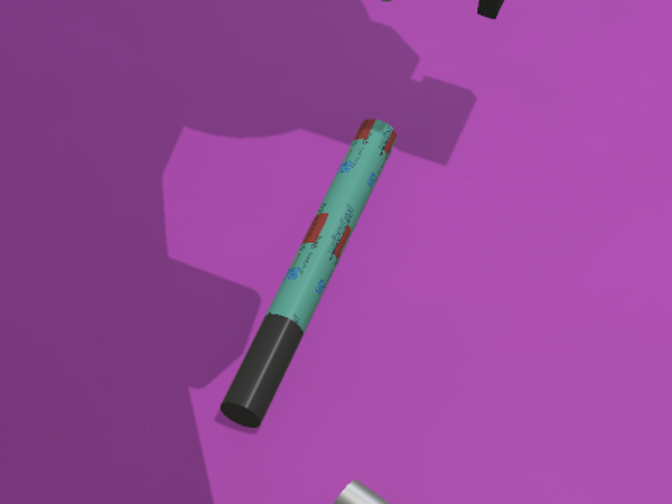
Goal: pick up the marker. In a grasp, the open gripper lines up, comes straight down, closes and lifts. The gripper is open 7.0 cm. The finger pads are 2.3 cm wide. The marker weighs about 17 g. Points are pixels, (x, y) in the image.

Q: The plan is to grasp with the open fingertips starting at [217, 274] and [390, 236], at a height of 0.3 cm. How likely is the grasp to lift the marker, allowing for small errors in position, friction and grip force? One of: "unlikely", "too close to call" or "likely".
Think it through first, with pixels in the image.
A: Way in: clear.
The fingers overlap it by 1.3 cm from their tips.
Width at the pads: 3.2 cm
Once gripped, the pads press on it head-on.
Weight: about 17 g
Center of mass: [313, 265], 1.0 cm horizontally from the middle of where it's gripped
The pads can hold that.
Answer: likely
